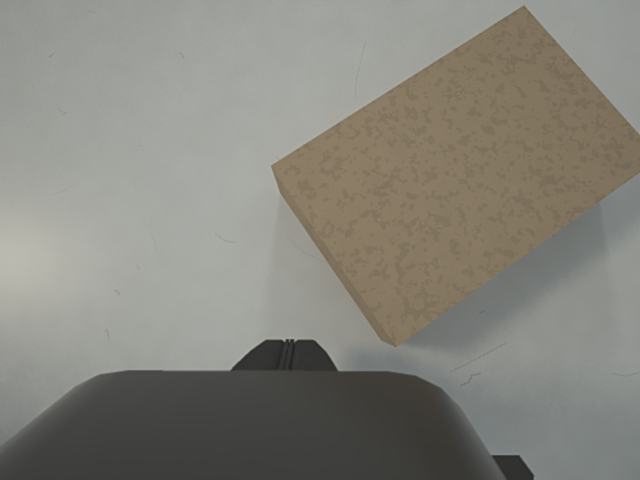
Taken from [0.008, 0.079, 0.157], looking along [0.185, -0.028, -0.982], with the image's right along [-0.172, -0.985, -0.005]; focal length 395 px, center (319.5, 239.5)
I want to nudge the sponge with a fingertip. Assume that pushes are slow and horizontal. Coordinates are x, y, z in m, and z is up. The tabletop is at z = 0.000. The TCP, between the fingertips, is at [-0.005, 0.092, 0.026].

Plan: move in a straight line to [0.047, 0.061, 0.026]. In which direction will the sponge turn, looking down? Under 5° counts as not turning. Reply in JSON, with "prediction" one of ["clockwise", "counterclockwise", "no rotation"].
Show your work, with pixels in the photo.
The push goes from [290, 362] to [353, 190].
In the photo, it goes mostly up.
The center of mass is at [450, 177]. Projected to the push's height, it's at [460, 166].
The push's line passes left of the center of mass.
Pushing up, left of the center of mass, turns it clockwise.
Answer: {"prediction": "clockwise"}

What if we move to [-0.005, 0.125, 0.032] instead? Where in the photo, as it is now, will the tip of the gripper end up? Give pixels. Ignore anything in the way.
[178, 384]
